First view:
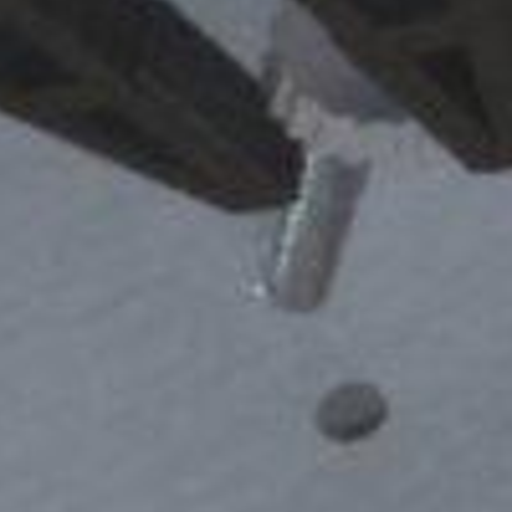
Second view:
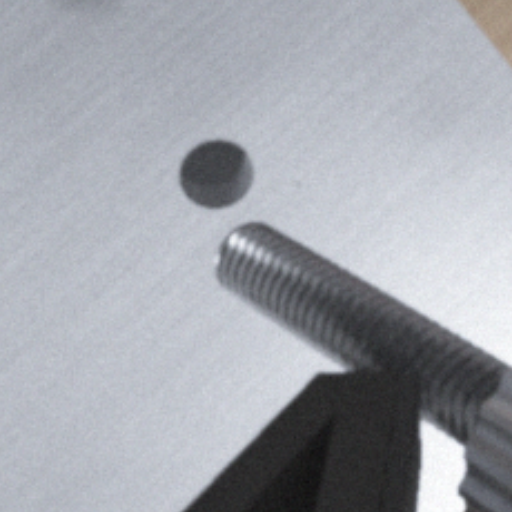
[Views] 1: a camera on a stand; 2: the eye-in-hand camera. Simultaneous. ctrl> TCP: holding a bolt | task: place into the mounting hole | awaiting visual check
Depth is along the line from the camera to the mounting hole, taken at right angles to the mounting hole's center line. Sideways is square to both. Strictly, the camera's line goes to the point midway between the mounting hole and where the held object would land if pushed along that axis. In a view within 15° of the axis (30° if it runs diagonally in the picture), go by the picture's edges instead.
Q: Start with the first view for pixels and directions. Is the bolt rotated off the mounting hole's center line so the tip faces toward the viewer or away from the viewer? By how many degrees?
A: Away, 15.6°

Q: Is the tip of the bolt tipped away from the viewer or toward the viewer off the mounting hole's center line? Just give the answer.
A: Away

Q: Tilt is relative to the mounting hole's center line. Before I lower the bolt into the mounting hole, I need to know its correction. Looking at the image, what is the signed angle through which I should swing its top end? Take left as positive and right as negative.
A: 19.2°

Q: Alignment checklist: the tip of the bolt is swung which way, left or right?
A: left

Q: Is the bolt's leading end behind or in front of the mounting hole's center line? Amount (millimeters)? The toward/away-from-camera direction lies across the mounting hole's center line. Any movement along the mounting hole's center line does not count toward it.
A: Behind, 0.2 mm
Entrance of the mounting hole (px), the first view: (352,411)
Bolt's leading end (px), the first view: (292,287)
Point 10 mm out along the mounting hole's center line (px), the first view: (321,349)
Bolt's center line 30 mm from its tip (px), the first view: (349,105)
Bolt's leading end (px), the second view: (245,256)
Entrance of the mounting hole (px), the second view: (216,174)
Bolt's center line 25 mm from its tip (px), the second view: (458,387)
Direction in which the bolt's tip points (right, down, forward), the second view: [-0.68, -0.26, 0.69]
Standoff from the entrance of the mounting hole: 19.1 mm
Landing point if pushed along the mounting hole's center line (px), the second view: (216,172)
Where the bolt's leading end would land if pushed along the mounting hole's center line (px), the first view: (352,409)
